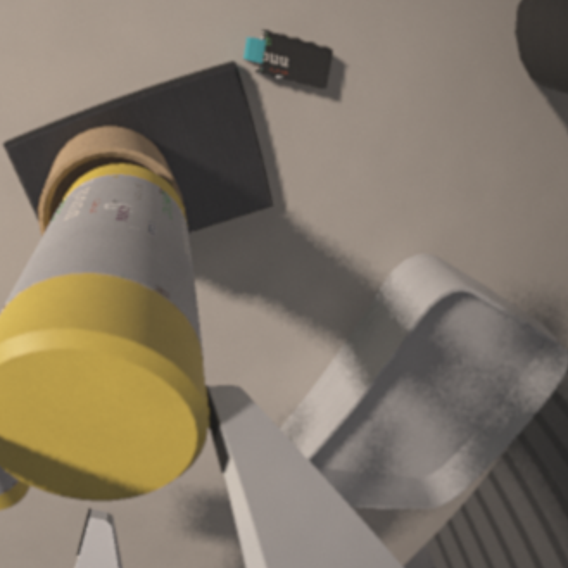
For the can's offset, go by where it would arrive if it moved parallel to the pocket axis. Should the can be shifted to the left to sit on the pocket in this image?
Yes

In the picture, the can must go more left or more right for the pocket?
More left

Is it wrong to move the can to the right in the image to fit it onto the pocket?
Yes

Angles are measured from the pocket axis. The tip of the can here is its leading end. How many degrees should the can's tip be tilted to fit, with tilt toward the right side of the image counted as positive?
-6°

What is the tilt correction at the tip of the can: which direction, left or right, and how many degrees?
Left, 6°

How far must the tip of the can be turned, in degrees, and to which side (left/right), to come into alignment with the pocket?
6 degrees, left
